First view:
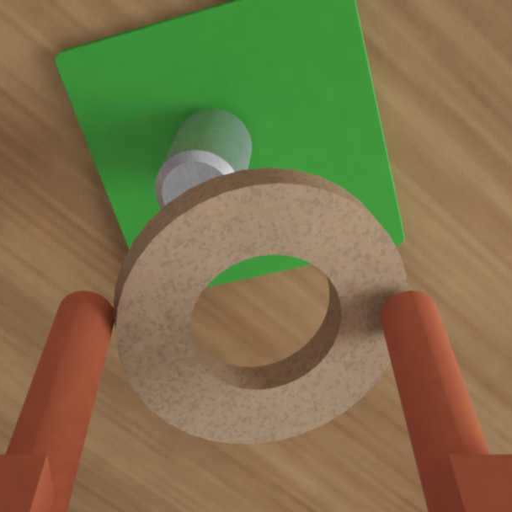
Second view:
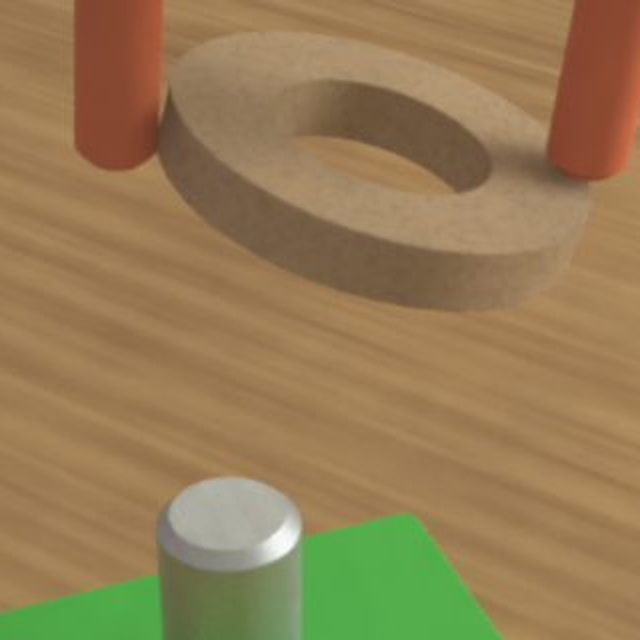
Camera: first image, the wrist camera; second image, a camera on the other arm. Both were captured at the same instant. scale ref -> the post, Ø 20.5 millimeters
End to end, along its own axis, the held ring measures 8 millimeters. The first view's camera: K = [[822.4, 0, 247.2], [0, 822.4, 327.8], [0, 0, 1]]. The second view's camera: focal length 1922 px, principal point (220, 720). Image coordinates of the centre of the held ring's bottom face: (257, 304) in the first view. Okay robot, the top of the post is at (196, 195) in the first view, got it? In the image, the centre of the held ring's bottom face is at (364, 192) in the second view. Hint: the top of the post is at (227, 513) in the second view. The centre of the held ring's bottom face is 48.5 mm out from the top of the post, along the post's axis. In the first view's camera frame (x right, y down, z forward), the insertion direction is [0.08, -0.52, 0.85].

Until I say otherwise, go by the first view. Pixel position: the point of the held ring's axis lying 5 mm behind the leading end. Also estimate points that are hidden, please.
(263, 317)
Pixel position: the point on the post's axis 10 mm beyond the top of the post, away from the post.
(190, 212)
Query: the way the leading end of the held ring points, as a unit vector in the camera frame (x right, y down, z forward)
[-0.19, -0.50, 0.84]
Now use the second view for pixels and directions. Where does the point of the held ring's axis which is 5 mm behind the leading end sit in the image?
(377, 155)
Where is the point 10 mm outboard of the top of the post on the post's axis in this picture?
(226, 454)
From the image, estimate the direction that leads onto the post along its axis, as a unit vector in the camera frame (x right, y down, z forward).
[0.03, 0.72, 0.70]
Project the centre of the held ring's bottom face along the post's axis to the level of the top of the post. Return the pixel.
(355, 508)
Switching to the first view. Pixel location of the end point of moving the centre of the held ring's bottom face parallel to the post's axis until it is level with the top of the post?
(272, 200)
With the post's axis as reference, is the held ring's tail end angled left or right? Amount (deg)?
15° right
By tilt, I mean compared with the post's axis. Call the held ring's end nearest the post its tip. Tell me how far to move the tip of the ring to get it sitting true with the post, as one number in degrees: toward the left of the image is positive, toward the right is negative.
-15°
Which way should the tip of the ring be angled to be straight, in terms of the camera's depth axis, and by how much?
Toward the camera, 5°
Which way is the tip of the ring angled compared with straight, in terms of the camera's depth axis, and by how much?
Away from the camera, 5°
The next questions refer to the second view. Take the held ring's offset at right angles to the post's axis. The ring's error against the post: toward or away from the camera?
Away
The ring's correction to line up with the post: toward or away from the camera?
Toward
